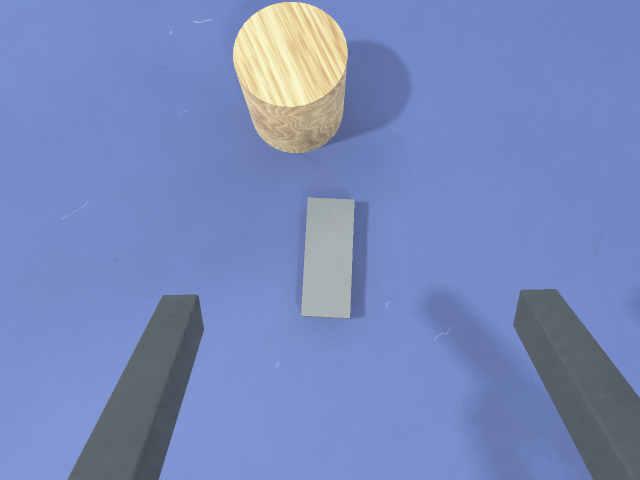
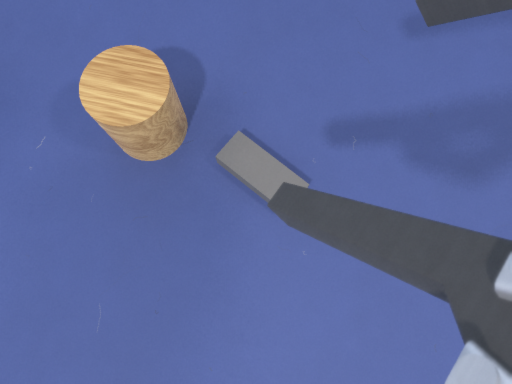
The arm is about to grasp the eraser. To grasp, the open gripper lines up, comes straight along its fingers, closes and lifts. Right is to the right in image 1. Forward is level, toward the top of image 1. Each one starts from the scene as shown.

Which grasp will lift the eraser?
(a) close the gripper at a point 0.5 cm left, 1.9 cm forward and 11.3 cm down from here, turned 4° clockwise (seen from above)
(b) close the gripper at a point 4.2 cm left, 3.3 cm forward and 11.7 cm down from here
(a)

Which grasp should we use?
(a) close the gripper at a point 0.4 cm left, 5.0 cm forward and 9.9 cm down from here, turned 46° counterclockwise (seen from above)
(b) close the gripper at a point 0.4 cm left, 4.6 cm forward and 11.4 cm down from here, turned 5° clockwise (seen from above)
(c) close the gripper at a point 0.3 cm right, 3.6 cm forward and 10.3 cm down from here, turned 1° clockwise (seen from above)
(b)

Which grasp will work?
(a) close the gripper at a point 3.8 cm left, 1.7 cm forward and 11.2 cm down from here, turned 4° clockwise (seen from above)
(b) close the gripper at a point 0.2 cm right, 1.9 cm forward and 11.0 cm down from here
(b)

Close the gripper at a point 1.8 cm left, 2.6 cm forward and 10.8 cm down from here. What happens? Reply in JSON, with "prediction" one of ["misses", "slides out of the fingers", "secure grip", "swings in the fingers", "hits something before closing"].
{"prediction": "secure grip"}
